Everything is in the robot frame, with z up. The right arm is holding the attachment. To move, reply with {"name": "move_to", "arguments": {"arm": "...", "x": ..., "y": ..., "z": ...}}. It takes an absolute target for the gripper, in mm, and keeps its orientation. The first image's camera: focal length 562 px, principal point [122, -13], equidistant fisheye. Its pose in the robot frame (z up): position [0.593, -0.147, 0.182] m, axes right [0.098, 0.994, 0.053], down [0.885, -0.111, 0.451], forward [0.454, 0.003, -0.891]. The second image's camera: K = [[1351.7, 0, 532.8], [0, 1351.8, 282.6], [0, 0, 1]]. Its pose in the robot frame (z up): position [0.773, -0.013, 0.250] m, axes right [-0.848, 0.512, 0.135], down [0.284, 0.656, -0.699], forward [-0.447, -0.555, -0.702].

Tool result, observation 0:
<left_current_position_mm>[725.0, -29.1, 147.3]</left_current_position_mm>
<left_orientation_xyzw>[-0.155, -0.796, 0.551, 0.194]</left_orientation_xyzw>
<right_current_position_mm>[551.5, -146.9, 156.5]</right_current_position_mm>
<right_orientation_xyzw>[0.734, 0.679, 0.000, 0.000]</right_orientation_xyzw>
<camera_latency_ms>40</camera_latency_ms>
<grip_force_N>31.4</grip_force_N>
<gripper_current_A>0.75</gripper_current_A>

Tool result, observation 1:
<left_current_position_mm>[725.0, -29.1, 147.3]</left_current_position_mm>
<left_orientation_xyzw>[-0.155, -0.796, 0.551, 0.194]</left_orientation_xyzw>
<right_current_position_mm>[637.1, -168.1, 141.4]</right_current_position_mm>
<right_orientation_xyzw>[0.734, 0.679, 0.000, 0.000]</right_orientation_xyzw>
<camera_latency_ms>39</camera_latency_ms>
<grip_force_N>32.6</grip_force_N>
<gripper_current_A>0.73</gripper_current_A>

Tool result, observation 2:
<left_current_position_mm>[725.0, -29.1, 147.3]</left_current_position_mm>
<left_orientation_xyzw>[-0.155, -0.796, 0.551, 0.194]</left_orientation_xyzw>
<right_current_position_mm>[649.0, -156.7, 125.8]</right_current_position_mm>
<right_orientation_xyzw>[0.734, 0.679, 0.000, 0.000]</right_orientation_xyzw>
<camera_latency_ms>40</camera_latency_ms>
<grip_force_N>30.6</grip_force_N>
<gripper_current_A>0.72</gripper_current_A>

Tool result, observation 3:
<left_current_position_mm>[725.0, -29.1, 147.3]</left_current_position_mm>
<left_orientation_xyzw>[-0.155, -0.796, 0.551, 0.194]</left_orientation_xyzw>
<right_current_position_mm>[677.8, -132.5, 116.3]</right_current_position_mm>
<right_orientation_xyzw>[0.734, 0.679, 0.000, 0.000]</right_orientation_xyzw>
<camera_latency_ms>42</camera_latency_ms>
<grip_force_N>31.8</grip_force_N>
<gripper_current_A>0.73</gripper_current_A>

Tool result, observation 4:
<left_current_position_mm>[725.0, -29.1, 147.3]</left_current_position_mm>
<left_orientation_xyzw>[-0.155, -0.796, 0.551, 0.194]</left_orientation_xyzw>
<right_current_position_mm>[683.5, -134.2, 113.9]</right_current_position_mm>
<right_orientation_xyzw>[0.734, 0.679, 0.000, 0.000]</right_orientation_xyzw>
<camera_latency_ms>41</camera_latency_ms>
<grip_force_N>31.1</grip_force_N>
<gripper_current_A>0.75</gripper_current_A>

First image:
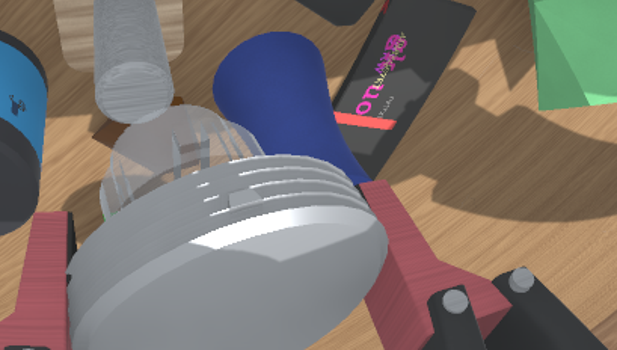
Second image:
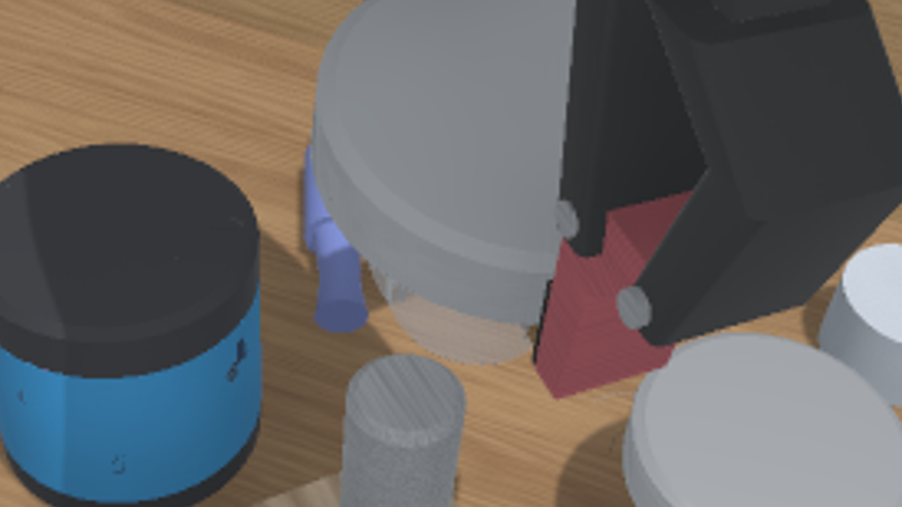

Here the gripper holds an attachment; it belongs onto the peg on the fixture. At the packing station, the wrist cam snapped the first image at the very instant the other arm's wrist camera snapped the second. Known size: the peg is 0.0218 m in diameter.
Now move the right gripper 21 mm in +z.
{"name": "move_to", "arguments": {"arm": "right", "x": 683.5, "y": -134.2, "z": 134.9}}
